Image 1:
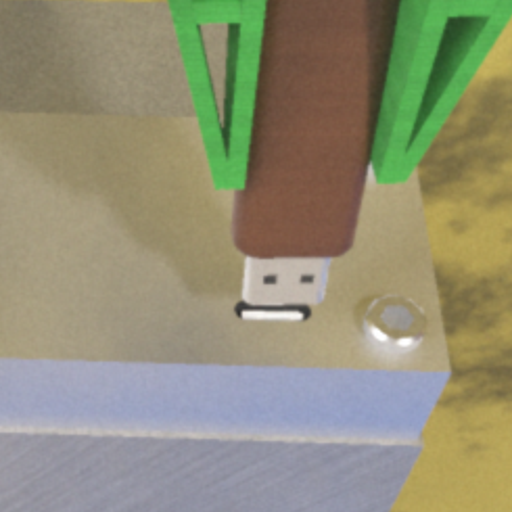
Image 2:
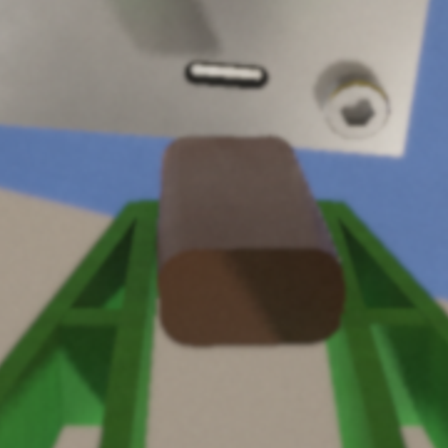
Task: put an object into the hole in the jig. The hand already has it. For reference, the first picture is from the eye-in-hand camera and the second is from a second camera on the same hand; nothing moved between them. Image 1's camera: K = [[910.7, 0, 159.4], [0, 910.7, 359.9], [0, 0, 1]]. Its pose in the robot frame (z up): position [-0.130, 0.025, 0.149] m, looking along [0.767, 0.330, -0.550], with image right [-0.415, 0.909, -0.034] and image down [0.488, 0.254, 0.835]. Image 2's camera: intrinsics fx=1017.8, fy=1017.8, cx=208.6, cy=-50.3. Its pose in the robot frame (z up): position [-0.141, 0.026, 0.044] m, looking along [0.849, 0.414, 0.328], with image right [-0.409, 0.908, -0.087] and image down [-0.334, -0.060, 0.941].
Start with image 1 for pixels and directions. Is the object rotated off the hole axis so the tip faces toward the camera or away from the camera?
toward

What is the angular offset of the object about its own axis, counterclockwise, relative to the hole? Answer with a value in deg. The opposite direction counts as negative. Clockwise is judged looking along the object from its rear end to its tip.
+5

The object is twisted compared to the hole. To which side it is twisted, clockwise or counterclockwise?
Counterclockwise

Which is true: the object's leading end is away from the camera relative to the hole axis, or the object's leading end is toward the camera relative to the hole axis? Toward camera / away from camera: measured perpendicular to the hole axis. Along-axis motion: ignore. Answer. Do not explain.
toward

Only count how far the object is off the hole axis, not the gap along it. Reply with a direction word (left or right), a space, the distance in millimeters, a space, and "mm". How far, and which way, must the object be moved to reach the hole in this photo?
left 1 mm

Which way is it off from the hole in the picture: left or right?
Right

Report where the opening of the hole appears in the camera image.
(272, 310)

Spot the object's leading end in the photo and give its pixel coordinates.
(282, 298)

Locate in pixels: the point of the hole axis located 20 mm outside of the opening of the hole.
(296, 180)

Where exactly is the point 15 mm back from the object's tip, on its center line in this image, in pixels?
(301, 166)

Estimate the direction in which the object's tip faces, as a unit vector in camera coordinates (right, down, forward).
[-0.02, 0.75, 0.66]

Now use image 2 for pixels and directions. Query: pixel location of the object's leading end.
(224, 147)

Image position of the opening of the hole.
(226, 75)

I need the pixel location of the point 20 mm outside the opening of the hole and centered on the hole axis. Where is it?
(230, 186)

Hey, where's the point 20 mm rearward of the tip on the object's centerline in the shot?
(237, 220)

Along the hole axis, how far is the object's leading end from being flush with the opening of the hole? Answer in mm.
7 mm

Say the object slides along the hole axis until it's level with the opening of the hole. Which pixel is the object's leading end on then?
(223, 110)

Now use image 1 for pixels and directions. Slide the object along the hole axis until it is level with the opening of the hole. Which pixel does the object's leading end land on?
(274, 339)

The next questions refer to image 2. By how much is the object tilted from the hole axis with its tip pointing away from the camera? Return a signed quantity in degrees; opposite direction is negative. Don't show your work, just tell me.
+15
